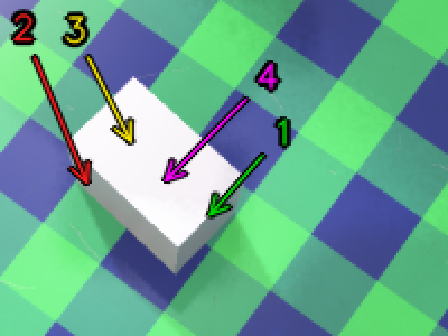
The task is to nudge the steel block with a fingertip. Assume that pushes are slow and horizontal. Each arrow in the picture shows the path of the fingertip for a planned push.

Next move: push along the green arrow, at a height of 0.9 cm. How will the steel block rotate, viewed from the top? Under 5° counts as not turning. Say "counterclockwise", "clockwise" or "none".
clockwise
